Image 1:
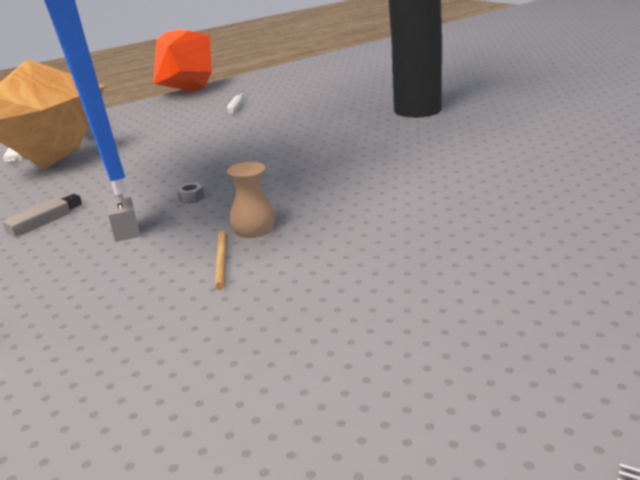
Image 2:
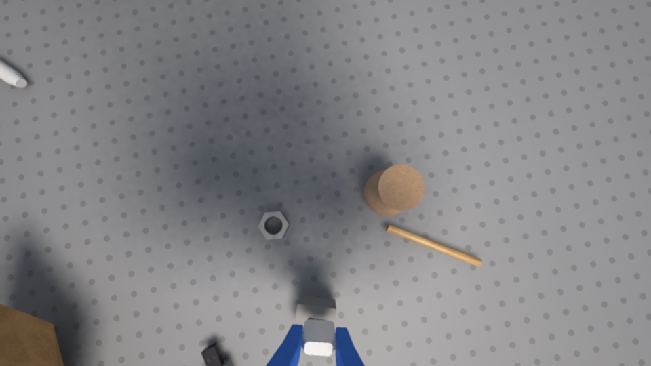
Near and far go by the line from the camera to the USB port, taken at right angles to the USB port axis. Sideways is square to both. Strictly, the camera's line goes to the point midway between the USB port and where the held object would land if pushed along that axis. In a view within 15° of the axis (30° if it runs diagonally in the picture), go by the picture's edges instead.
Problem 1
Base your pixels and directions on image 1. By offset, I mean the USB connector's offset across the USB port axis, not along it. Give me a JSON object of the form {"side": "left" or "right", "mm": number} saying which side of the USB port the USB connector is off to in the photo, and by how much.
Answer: {"side": "right", "mm": 1.7}
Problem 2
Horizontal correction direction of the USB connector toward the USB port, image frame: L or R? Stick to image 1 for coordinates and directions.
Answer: L
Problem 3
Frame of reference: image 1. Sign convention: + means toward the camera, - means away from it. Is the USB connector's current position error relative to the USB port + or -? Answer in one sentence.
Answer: The error is +.
